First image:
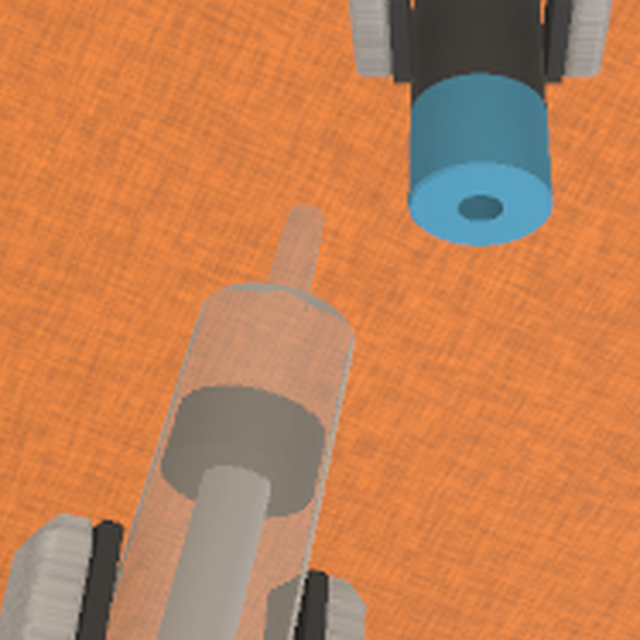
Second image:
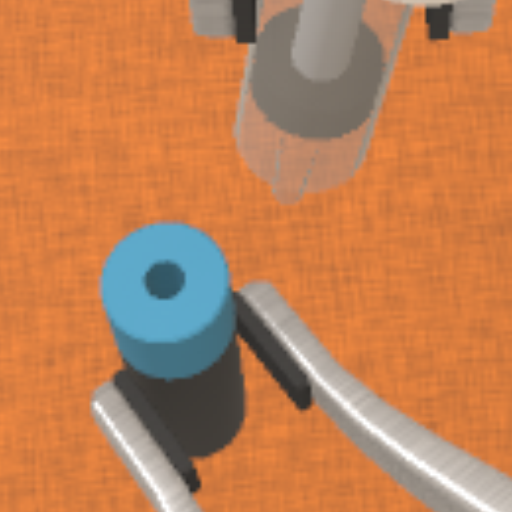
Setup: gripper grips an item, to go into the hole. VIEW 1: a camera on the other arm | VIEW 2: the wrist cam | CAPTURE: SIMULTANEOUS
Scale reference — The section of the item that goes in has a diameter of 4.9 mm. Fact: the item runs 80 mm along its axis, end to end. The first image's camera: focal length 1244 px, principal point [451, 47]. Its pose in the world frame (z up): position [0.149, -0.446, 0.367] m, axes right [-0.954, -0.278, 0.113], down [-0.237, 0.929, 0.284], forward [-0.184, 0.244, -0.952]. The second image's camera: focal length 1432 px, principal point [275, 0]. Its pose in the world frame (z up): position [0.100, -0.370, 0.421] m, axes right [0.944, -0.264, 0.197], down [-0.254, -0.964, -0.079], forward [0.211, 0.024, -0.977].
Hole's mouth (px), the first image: [480, 208]
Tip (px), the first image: [307, 214]
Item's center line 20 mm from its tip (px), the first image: [266, 370]
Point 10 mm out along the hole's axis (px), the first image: [481, 285]
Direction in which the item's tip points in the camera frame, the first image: [0.13, -0.70, 0.70]
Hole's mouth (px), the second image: [164, 279]
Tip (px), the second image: [287, 191]
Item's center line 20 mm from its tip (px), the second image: [306, 112]
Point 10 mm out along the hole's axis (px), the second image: [157, 246]
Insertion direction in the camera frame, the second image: [0.03, 0.57, 0.82]
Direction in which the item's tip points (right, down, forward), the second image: [-0.11, 0.59, 0.80]
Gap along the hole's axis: 1 mm
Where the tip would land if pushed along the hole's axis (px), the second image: [287, 194]
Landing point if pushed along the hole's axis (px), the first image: [307, 209]

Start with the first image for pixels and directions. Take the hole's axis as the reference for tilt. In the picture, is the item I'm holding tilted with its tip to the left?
No

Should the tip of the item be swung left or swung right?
It should be swung left.

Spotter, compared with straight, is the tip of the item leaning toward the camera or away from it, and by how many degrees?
Away from the camera, 3°

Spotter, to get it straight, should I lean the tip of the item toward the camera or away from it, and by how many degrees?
Toward the camera, 3°

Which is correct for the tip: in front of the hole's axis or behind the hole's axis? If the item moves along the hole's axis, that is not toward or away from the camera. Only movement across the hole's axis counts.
Behind

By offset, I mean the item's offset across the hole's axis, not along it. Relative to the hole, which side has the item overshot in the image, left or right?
Left

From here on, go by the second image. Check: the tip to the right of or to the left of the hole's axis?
Right
